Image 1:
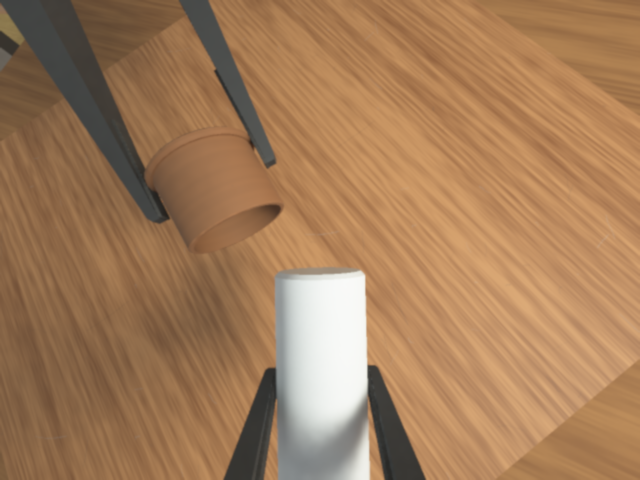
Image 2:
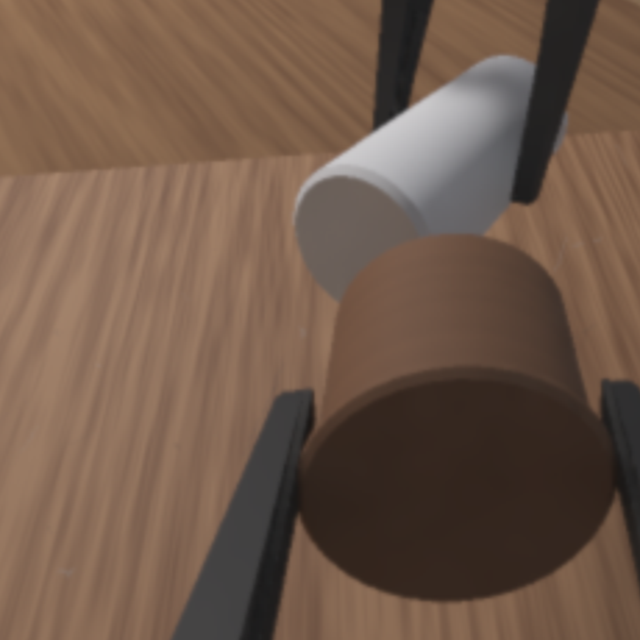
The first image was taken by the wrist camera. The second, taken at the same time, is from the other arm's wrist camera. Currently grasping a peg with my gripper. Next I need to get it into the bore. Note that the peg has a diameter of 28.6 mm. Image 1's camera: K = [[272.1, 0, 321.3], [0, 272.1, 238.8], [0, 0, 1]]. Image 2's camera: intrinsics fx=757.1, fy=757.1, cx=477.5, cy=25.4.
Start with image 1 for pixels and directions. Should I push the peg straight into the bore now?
Not yet. Tilt the peg's back end 28° right and 8° toward the camera, pivoting on its leading end. Shift the peg 15.3 mm left and 2.3 mm toward the camera. Then slide it straight in.
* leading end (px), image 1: (319, 270)
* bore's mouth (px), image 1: (240, 229)
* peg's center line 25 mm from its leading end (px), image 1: (321, 348)
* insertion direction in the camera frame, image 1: [-0.50, -0.86, 0.09]
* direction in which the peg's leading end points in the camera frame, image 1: [-0.02, -1.00, 0.02]
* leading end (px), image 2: (357, 247)
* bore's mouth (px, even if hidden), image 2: (451, 328)
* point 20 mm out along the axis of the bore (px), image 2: (448, 238)
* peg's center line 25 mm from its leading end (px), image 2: (429, 183)
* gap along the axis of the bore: 23.6 mm
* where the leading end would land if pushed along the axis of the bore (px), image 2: (343, 354)
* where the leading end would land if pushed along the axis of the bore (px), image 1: (283, 208)
